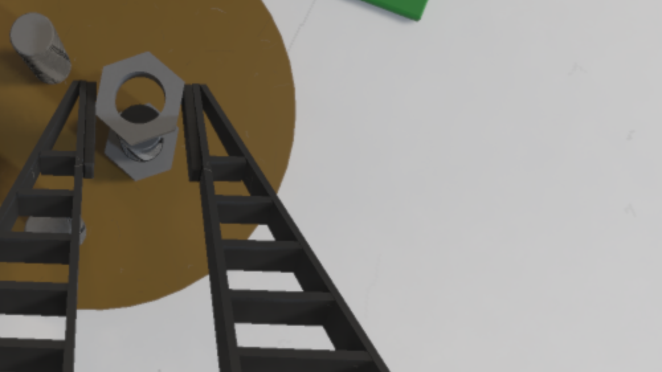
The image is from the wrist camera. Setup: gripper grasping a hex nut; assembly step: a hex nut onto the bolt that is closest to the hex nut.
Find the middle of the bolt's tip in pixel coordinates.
(139, 127)

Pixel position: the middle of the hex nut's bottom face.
(140, 101)

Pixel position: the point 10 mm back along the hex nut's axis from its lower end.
(139, 97)

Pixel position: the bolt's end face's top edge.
(139, 104)

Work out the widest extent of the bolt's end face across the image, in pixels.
47

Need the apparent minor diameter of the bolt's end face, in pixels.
46

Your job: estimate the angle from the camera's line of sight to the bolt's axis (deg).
8.3

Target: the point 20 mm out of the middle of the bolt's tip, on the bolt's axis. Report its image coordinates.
(137, 113)

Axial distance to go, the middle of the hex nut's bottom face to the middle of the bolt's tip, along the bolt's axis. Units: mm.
Can't tell exactly from nearly end-on: probably 0 to 16 mm. A look from the side would help.

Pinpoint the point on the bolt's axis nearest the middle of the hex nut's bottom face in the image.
(139, 126)

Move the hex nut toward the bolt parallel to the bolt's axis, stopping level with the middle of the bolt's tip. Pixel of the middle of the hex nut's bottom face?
(140, 102)

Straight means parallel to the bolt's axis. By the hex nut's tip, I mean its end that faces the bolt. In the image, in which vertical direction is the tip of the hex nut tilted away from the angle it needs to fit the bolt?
Up

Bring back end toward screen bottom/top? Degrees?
Toward screen top, 4.7°

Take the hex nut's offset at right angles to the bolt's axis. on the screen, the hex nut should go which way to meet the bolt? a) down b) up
a
